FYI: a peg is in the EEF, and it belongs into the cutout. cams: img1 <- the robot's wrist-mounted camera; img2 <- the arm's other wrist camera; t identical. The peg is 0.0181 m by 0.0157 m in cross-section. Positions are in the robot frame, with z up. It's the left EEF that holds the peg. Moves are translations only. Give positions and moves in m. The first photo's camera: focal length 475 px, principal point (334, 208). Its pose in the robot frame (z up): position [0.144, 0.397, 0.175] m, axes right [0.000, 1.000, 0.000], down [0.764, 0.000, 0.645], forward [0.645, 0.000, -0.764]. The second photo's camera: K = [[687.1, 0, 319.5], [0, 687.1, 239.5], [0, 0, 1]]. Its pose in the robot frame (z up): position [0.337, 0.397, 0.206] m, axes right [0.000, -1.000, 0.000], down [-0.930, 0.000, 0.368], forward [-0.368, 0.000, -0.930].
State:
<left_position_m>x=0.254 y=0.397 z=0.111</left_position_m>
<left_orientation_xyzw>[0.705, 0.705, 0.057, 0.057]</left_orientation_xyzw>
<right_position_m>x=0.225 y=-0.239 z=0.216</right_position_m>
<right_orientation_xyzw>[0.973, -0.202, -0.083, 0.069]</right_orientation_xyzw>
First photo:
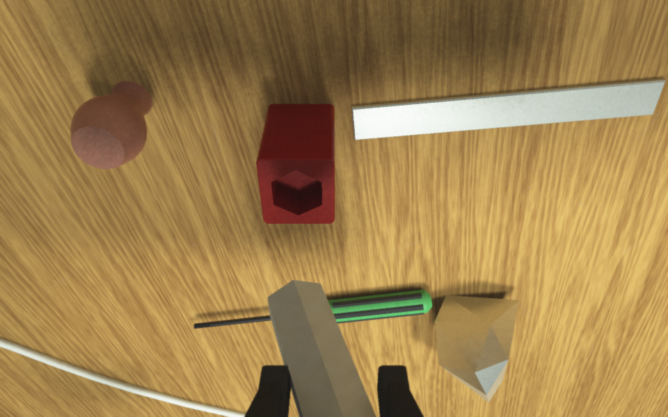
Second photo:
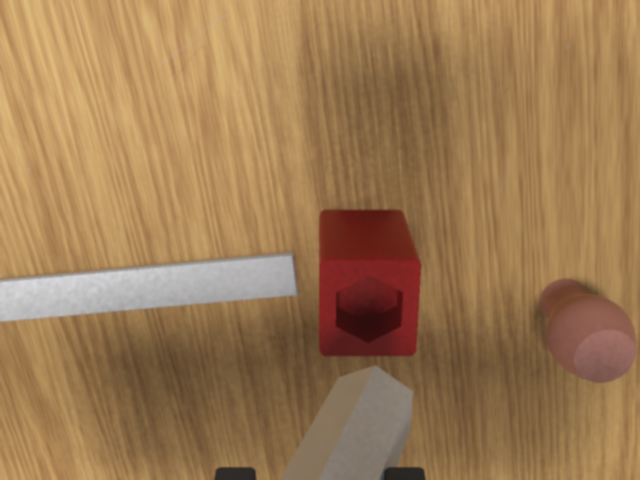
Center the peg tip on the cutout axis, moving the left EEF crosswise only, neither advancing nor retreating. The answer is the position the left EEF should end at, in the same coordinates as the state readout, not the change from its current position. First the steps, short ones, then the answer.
Now at x=0.254 y=0.397 z=0.111
Move by x=-0.003 y=-0.002 z=0.000
x: 0.254 - 0.003 = 0.251
y: 0.397 - 0.002 = 0.395
z: 0.111 + 0.000 = 0.111
Answer: x=0.251 y=0.395 z=0.111
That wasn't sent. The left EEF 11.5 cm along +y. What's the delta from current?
x=0.000 y=0.115 z=0.000
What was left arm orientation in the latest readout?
[0.705, 0.705, 0.057, 0.057]
